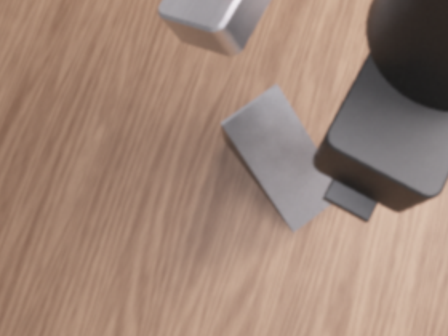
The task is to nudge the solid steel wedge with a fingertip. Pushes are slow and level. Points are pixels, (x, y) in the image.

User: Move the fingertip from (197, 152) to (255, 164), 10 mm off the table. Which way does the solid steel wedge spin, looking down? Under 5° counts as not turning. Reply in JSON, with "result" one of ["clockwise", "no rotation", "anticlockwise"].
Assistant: {"result": "anticlockwise"}
